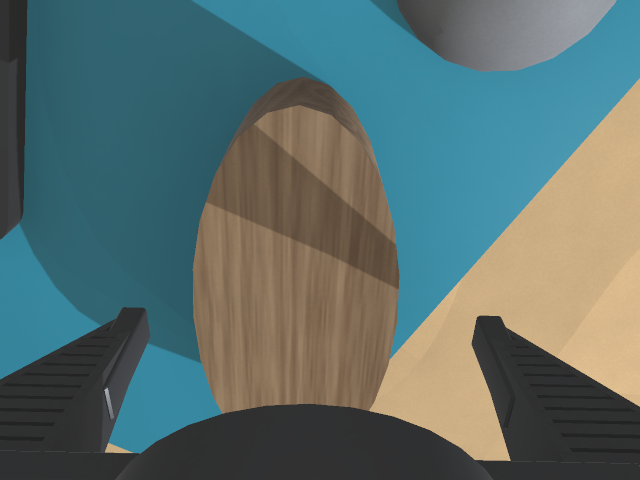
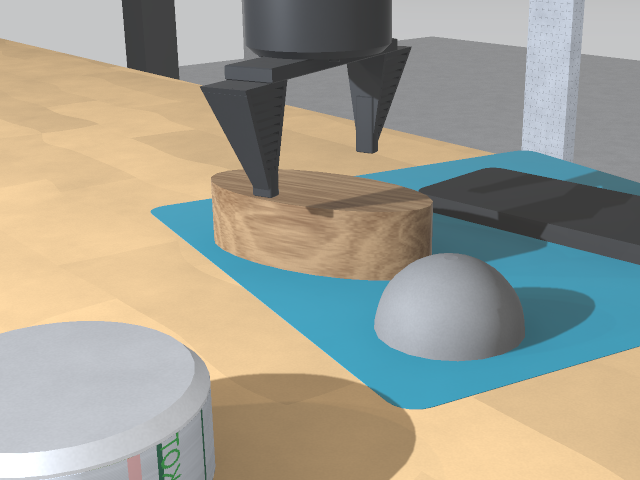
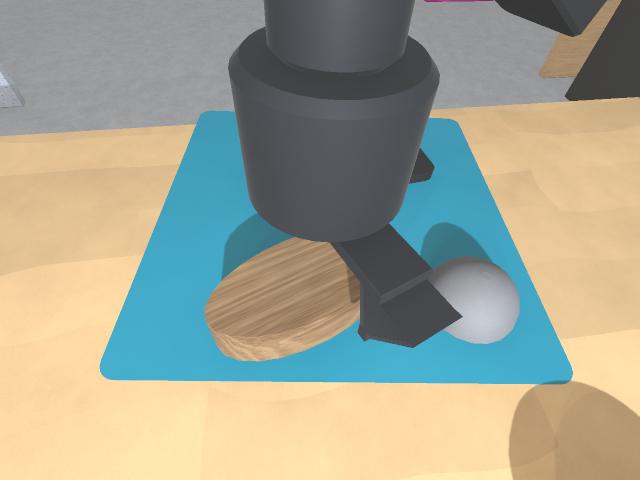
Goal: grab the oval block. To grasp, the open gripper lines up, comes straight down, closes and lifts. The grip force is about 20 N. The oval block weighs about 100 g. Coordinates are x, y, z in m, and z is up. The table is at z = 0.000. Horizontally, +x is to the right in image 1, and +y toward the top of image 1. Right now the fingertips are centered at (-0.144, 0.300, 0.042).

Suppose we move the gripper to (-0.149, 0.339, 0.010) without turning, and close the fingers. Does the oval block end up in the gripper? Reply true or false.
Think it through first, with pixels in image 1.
Open fingertips: (142, 134) and (446, 142)
Their height above the table: 0.010 m
Way in: clear.
The fingers overlap it by 0.022 m from their tips.
Width at the pads: 0.040 m
Once gripped, the pads press on it about 20° from head-on.
Weight: about 100 g
Center of mass: (297, 288), 0.045 m horizontally from the middle of where it's gripped
The pads can hold that.
Answer: true
